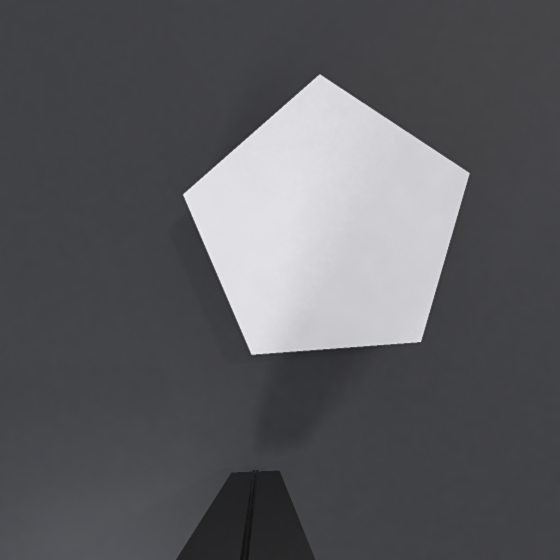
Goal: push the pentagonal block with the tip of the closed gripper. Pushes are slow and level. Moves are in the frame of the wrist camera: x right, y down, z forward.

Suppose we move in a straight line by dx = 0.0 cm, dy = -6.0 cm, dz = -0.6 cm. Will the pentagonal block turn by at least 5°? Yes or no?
Yes
